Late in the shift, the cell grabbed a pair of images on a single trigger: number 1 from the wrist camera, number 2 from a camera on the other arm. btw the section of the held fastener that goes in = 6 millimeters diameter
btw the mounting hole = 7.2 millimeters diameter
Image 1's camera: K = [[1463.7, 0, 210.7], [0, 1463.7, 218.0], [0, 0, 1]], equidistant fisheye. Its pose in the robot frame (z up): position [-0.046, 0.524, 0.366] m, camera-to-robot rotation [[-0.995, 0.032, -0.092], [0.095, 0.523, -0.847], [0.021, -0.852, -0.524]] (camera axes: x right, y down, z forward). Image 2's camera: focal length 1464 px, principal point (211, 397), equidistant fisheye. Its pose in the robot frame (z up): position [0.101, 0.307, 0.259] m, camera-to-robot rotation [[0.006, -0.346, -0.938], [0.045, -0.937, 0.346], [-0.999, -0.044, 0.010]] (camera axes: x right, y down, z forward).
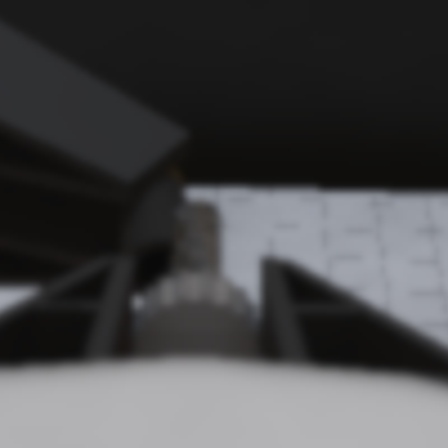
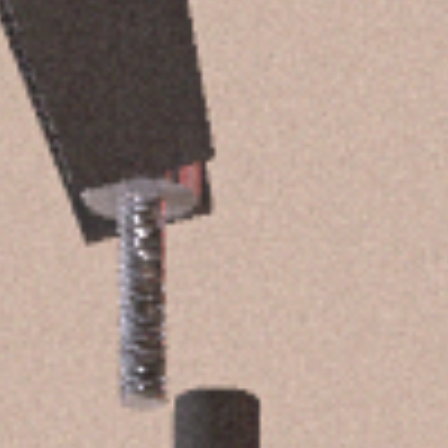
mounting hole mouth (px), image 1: (161, 272)
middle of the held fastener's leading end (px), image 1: (198, 218)
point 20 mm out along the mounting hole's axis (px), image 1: (172, 359)
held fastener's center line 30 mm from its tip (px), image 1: (196, 346)
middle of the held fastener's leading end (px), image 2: (143, 404)
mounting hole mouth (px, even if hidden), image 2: (216, 401)
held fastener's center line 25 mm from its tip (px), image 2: (141, 207)
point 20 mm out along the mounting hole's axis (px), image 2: (217, 245)
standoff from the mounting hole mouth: 1 mm
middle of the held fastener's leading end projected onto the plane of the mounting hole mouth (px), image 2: (143, 414)
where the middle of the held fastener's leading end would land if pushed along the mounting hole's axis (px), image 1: (197, 213)
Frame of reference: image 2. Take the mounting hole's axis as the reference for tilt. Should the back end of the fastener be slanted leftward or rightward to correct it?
It should be slanted rightward.
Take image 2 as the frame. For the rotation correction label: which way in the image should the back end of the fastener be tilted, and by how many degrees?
Right, 2°
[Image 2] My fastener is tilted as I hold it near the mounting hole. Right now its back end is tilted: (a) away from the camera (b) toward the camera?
b
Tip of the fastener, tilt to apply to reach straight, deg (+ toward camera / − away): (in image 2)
5°
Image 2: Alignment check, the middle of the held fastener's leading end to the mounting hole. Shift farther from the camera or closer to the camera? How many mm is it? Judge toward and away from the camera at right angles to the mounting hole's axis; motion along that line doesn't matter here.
closer, 5 mm
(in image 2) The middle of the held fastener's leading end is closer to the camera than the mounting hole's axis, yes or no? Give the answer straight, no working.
no
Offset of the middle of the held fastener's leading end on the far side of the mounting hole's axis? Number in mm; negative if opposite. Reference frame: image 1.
-8
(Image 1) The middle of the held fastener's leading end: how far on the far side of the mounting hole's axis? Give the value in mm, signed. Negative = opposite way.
-8
